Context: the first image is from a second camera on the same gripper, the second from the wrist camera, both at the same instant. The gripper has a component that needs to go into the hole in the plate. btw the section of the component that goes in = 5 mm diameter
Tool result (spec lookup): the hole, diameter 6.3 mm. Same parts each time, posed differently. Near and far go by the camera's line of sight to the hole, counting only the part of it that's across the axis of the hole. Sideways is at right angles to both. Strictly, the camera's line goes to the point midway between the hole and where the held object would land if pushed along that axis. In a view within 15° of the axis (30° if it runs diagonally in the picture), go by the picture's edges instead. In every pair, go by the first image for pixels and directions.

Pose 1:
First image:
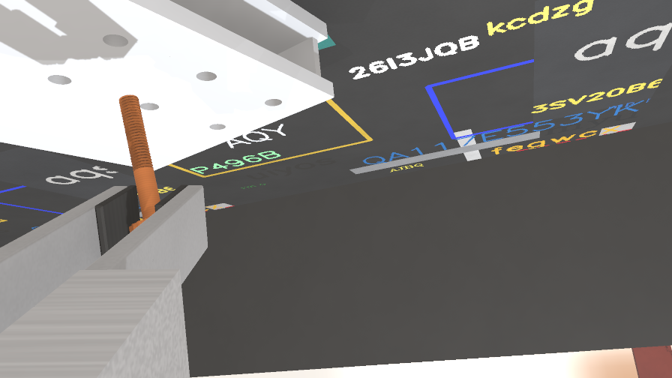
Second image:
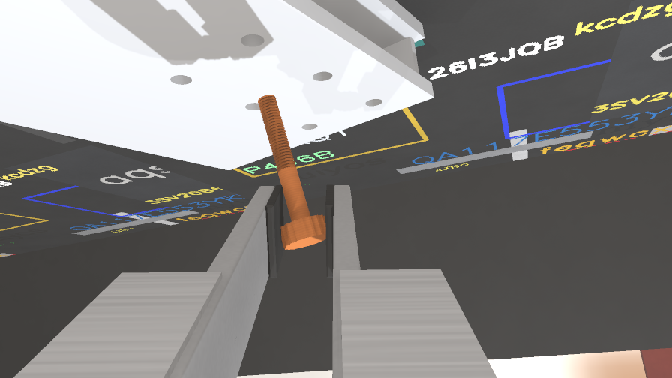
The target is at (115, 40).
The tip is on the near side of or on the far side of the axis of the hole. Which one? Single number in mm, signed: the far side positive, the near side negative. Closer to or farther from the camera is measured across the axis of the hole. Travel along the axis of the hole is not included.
1.7
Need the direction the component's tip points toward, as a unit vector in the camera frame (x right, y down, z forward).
[-0.29, -0.92, 0.25]

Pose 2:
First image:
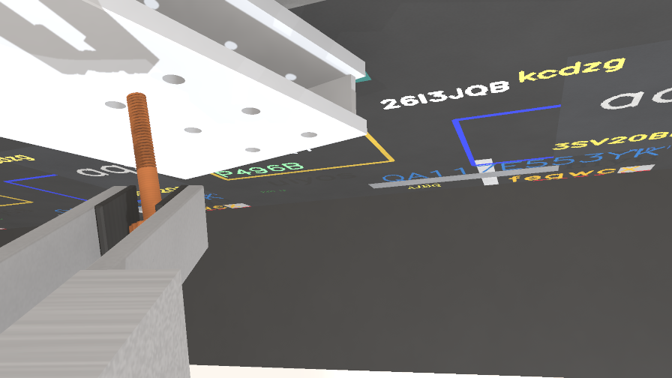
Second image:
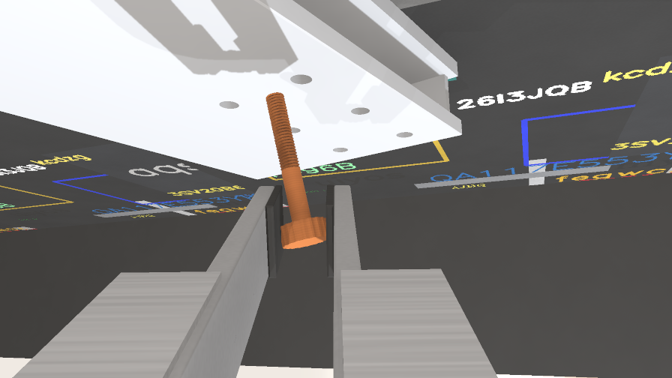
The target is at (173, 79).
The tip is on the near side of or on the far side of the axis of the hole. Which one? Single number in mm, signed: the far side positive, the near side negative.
-6.6
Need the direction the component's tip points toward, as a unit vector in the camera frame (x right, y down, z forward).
[-0.23, -0.94, 0.24]

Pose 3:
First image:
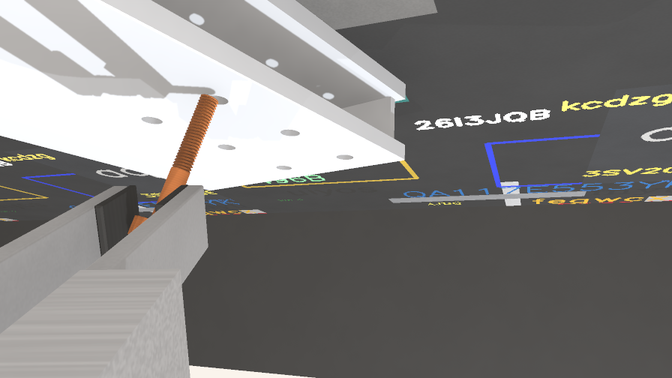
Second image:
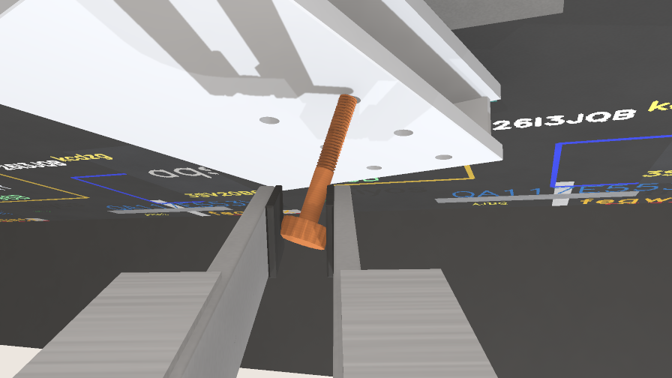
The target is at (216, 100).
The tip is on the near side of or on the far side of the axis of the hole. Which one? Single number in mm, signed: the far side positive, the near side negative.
-5.5
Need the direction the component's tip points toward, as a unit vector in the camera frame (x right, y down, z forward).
[0.30, -0.93, 0.23]
